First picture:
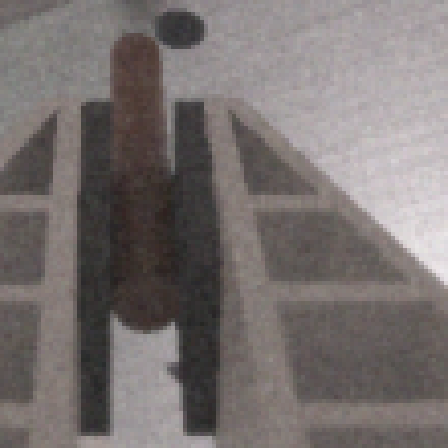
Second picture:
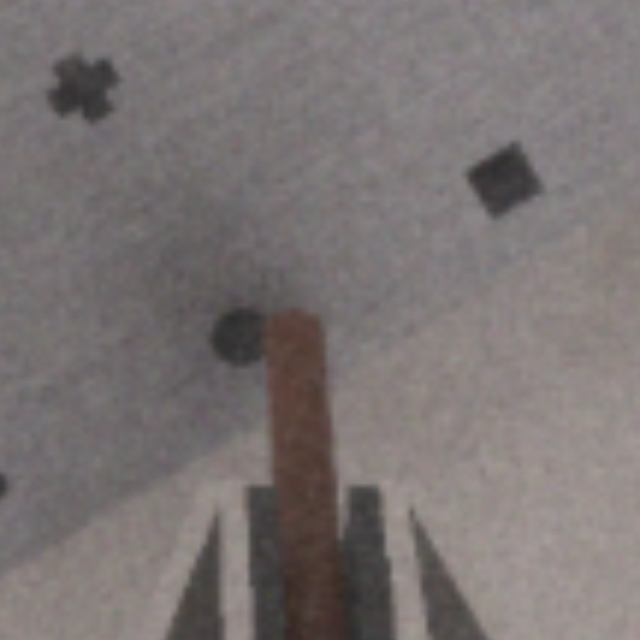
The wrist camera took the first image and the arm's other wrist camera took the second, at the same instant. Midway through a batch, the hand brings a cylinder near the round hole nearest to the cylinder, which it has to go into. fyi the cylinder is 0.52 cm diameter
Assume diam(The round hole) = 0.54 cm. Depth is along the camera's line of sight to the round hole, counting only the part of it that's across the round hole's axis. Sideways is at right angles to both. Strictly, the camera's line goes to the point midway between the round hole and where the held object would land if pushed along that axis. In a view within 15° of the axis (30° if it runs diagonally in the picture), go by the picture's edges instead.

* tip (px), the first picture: (135, 56)
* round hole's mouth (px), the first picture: (179, 29)
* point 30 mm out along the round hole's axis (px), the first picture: (154, 263)
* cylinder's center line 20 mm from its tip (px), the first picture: (139, 150)
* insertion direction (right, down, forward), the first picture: [0.10, -0.68, 0.73]
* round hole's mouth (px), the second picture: (241, 337)
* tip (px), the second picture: (294, 332)
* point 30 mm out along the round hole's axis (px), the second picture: (297, 485)
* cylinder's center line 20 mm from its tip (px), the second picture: (305, 499)
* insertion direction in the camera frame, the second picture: [-0.11, -0.28, 0.95]
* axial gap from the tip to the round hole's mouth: 2.9 mm
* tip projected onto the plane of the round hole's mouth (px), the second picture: (288, 320)
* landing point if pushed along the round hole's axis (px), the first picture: (138, 36)
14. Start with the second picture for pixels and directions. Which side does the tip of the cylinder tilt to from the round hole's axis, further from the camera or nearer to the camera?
nearer
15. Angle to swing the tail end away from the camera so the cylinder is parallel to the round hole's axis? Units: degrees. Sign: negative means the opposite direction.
-16
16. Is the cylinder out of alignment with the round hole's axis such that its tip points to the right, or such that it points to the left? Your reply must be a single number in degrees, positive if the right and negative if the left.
12
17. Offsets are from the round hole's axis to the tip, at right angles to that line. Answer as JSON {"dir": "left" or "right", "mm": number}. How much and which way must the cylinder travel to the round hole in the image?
{"dir": "left", "mm": 4.3}
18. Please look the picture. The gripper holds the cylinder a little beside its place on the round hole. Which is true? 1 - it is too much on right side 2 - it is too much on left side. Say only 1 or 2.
1
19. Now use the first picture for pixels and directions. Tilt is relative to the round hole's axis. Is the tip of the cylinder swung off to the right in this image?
No.
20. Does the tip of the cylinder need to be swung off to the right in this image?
Yes.
